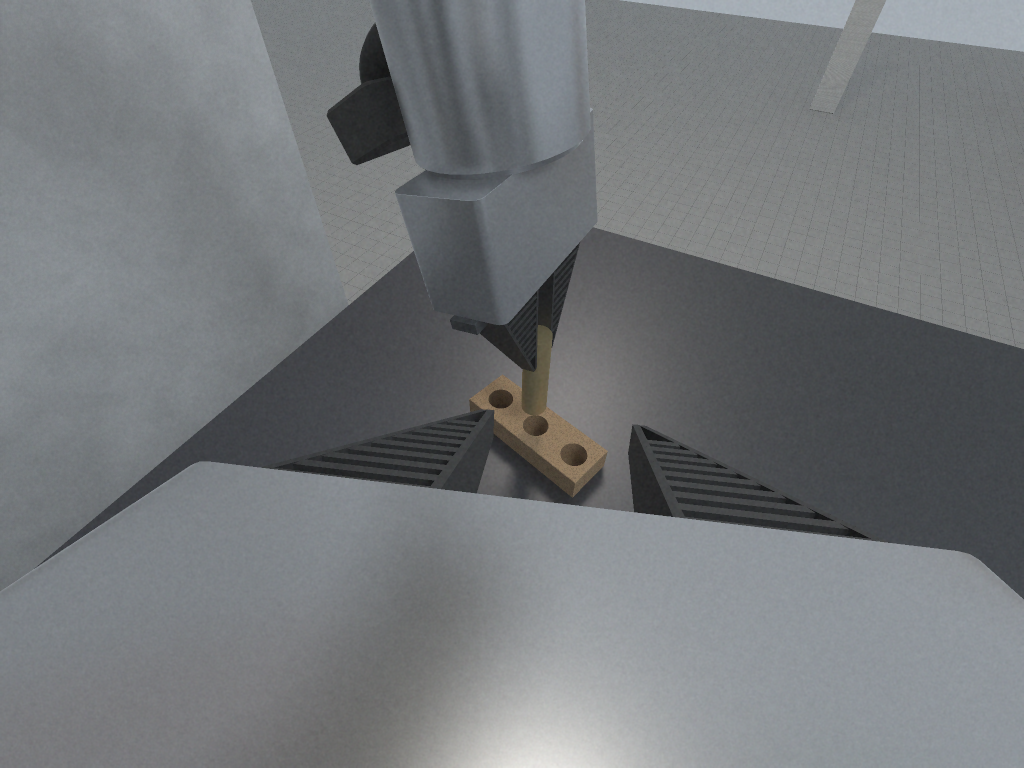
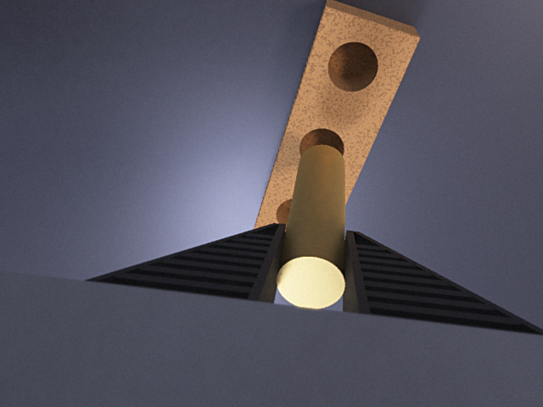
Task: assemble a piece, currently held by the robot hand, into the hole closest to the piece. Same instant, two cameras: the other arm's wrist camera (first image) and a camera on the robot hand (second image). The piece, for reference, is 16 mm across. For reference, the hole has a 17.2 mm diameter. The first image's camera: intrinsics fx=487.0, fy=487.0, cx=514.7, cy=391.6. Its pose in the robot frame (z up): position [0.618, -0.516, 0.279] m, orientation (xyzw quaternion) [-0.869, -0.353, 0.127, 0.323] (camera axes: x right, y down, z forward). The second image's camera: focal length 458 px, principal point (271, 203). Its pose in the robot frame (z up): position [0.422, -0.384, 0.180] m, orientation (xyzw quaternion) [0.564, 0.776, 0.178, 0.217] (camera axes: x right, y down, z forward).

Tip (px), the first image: (533, 405)
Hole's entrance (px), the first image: (535, 425)
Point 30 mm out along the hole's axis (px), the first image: (537, 396)
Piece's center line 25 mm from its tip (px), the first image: (535, 379)
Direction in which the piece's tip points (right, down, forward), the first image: [-0.01, 0.65, 0.76]
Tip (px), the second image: (321, 165)
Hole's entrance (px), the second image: (321, 149)
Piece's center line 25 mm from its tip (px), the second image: (318, 203)
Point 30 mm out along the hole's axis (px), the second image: (317, 187)
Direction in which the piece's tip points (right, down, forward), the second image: [0.14, -0.52, 0.84]
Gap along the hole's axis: 18.9 mm
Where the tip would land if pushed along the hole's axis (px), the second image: (324, 143)
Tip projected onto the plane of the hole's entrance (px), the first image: (532, 423)
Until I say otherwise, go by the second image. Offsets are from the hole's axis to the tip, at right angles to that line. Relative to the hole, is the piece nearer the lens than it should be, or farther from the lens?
Nearer
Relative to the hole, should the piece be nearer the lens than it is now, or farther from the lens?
Farther
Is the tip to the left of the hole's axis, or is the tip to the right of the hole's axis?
Right
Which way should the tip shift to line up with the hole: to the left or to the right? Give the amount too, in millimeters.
0.7 mm left
